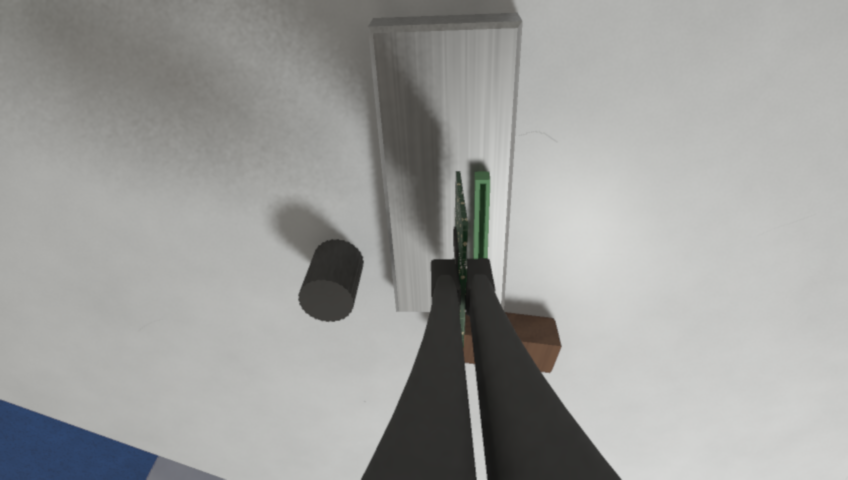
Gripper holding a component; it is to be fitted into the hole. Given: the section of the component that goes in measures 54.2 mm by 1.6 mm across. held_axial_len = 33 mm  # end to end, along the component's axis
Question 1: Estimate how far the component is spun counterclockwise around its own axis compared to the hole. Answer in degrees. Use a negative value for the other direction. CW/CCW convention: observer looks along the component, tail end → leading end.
-1.4

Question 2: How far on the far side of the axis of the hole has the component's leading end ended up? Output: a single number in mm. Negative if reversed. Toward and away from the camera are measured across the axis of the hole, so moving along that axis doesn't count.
-8.9

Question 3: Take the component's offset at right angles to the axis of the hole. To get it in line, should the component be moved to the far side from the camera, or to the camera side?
To the far side from the camera, 8.9 mm.

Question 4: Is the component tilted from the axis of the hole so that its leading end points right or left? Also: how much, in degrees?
Left, 3.0°

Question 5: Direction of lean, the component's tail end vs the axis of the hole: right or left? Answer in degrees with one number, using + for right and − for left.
3.0

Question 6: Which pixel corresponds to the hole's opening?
[481, 249]

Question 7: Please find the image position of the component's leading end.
[456, 240]

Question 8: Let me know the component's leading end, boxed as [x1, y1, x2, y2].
[452, 172, 460, 298]

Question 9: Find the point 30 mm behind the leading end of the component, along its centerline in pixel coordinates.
[462, 296]

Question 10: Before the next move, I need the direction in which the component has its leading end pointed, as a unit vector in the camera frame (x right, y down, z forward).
[-0.01, -0.56, 0.83]

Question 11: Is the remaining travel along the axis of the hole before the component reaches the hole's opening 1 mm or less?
No

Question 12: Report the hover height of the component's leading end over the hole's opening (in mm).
6.5 mm

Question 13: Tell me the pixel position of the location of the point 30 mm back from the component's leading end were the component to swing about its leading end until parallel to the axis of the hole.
[457, 297]

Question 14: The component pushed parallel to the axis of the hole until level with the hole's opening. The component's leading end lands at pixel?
[456, 230]
